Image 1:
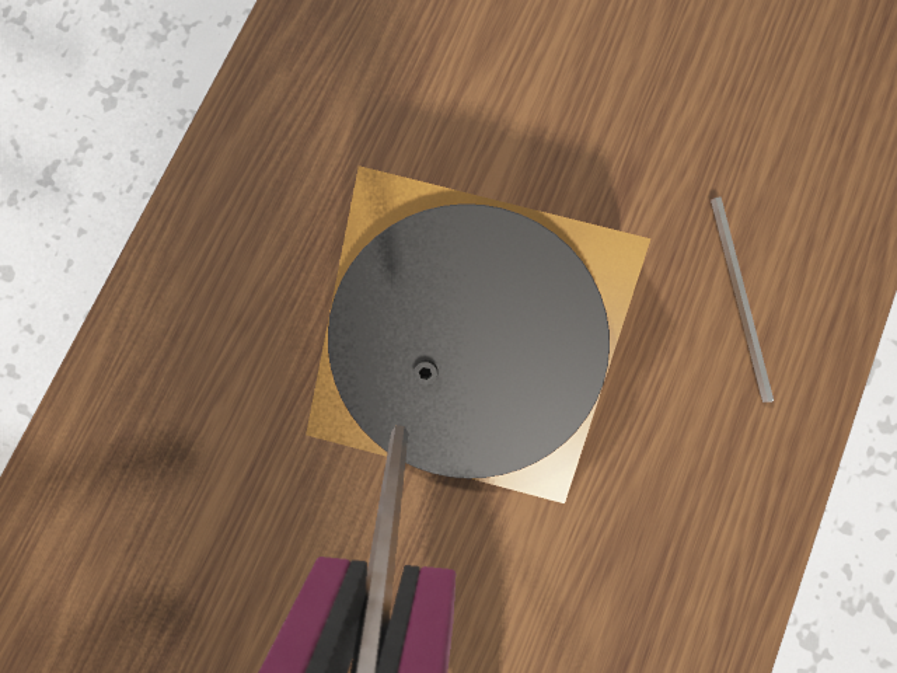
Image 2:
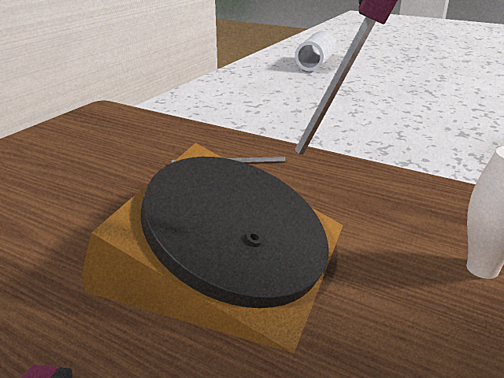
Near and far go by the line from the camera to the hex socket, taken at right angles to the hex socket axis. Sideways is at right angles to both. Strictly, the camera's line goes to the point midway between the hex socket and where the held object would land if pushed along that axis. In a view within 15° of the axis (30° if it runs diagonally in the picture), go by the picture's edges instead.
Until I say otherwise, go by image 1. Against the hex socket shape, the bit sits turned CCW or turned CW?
CCW
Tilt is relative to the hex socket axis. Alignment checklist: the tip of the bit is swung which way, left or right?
left
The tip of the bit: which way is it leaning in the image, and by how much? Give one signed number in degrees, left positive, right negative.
7°
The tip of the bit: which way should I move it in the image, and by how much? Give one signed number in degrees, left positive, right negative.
-7°
